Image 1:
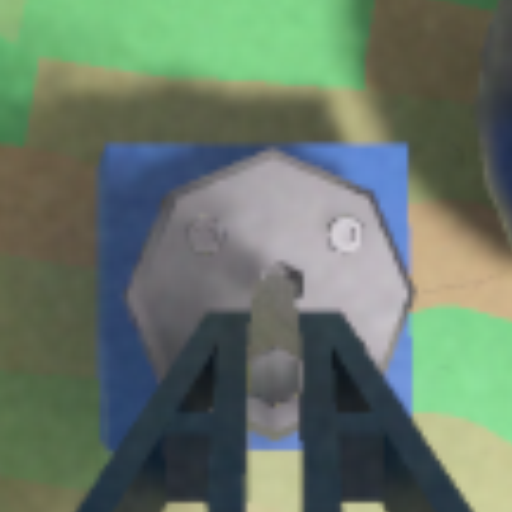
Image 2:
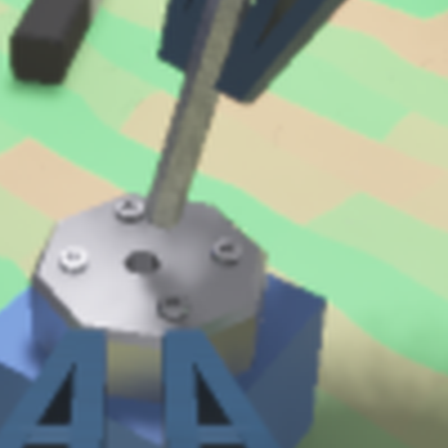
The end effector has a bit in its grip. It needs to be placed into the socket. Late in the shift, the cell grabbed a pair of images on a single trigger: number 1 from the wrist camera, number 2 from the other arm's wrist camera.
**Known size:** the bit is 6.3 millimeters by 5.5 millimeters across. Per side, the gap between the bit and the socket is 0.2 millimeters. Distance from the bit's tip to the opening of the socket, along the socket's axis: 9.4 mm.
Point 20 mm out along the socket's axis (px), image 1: [307, 278]
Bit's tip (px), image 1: [274, 294]
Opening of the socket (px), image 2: [141, 262]
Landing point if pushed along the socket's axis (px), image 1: [263, 296]
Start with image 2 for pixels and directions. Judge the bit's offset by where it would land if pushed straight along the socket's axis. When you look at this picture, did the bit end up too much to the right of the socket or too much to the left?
right
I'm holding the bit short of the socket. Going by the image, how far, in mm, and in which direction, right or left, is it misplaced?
3.0 mm, right
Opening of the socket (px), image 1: [281, 284]
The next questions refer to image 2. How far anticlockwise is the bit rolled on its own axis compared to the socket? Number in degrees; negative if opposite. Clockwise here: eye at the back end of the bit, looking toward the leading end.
0
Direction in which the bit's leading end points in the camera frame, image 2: [-0.24, 0.81, 0.53]
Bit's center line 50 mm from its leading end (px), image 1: [274, 372]
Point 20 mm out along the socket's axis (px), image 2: [142, 167]
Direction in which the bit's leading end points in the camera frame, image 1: [0.00, -0.06, 1.00]
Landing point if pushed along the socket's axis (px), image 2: [159, 263]
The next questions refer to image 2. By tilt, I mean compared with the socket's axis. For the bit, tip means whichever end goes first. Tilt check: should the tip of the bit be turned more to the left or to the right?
right
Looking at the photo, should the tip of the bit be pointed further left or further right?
It should be pointed further right.
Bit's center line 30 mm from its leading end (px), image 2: [209, 62]
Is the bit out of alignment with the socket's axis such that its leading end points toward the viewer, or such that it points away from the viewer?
Toward
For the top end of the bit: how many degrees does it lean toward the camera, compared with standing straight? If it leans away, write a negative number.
-4°
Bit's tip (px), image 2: [160, 219]
